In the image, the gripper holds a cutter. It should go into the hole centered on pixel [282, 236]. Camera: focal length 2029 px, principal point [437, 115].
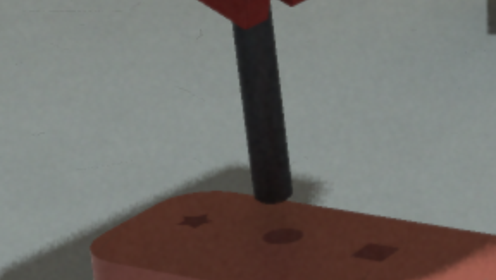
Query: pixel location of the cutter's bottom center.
[273, 197]

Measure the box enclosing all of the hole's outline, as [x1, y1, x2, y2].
[262, 228, 303, 244]

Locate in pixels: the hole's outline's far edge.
[282, 228]

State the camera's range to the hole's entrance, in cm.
29.5 cm

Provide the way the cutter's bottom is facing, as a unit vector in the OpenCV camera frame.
[0.08, 0.92, 0.39]

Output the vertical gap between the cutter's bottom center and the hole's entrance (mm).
2.9

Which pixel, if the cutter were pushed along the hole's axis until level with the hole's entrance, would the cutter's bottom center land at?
[275, 216]

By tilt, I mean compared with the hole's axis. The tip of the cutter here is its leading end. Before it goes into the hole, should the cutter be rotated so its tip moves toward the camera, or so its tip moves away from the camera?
It should be rotated so its tip moves toward the camera.

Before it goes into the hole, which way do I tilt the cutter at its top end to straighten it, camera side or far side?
Far side

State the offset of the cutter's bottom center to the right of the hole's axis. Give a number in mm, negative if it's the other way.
-0.8

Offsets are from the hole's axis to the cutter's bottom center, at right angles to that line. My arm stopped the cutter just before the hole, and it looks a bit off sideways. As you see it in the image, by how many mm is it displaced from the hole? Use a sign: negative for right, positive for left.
+0.8 mm

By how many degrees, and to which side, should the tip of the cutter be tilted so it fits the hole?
2° to the left

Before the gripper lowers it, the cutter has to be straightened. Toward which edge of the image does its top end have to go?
Right

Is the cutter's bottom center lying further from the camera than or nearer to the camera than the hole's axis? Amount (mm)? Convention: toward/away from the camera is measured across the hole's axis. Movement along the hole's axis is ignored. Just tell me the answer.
8.4 mm further

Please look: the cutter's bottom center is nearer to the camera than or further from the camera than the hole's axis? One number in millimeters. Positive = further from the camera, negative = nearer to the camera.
+8.4
